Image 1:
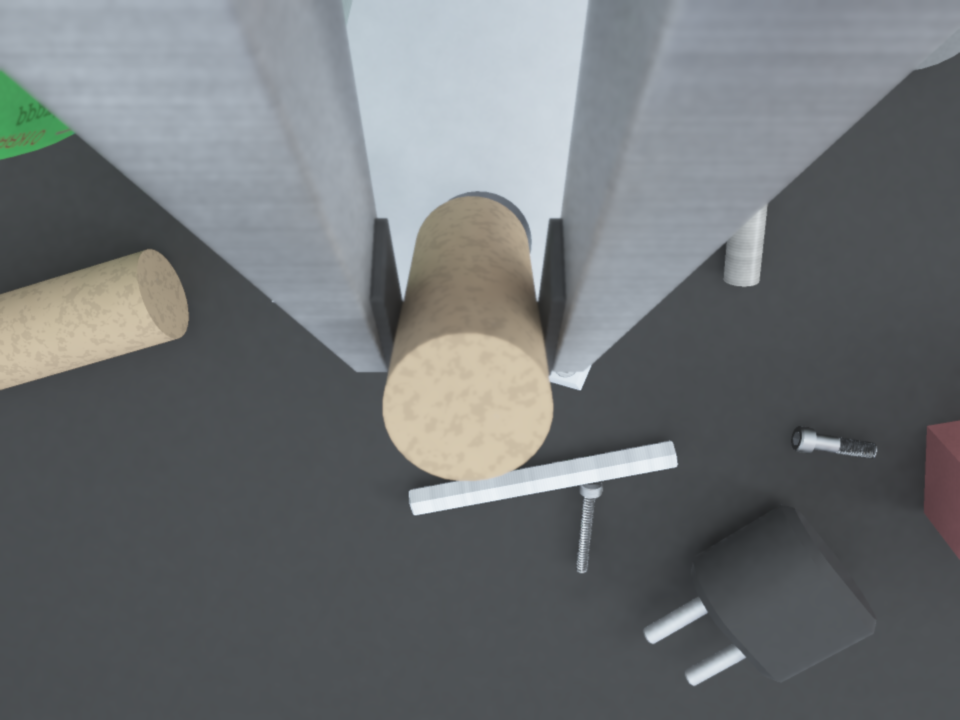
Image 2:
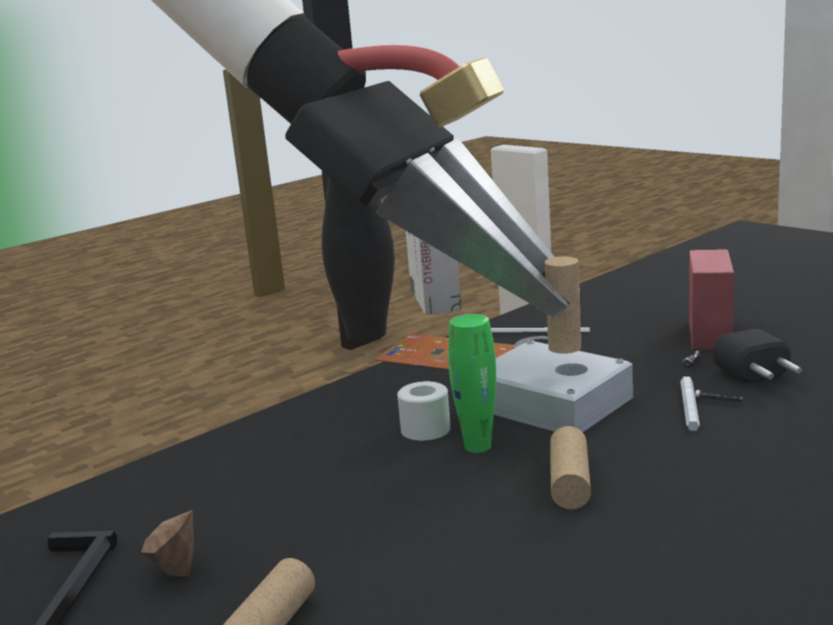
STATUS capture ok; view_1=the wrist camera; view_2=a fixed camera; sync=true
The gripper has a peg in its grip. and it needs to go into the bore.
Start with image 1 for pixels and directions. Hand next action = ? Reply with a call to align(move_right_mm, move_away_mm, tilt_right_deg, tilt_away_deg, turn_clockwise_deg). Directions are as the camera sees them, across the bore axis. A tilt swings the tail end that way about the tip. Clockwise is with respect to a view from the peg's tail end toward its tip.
align(1.2, 3.3, 0, 0, 0)
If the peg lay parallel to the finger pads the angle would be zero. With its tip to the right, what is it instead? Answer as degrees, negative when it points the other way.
0
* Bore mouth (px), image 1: (478, 243)
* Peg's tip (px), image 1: (471, 252)
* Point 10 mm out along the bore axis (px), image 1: (478, 262)
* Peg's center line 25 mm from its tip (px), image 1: (470, 310)
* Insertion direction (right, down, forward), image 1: [0.00, -0.45, 0.89]
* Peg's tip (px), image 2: (564, 347)
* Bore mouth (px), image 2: (571, 369)
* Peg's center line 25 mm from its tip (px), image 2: (563, 307)
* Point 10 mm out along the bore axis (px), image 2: (570, 353)
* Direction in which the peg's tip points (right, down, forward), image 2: [0.08, 0.94, 0.32]
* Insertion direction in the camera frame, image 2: [0.08, 0.94, 0.32]
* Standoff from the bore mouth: 14.0 mm
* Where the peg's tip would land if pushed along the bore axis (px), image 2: (565, 369)
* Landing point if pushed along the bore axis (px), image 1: (472, 226)
